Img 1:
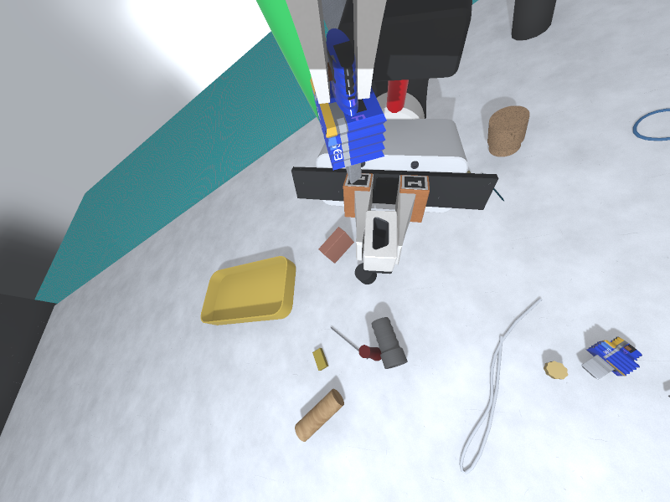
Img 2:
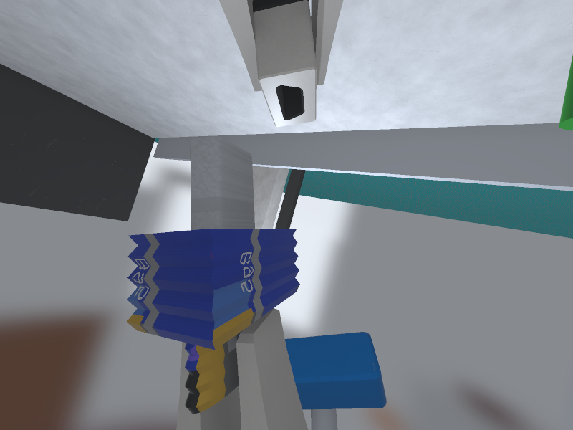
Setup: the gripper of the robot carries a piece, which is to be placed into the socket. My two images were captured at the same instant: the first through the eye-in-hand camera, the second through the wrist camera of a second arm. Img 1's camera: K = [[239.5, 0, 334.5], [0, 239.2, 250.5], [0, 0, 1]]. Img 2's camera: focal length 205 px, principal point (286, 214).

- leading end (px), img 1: (352, 169)
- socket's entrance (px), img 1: (380, 232)
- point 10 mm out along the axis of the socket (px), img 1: (382, 222)
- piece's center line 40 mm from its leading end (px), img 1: (342, 72)
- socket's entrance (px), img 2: (291, 103)
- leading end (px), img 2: (228, 149)
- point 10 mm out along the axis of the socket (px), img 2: (294, 133)
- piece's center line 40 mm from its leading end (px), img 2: (233, 339)
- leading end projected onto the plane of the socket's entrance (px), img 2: (222, 60)
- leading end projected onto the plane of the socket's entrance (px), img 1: (354, 198)
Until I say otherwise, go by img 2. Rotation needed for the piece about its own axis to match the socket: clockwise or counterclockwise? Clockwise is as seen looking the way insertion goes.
clockwise
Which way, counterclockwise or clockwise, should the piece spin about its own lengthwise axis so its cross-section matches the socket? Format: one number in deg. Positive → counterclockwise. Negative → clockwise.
-18
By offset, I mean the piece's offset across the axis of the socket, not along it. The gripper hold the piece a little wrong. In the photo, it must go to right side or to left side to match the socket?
Right side
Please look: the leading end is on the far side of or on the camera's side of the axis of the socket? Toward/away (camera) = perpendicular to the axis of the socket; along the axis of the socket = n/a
camera's side
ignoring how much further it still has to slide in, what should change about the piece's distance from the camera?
make it farther
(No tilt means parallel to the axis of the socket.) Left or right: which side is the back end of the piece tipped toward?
Left
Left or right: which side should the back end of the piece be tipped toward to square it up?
Right
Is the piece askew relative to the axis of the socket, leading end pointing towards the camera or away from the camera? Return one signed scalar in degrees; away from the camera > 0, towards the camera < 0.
0
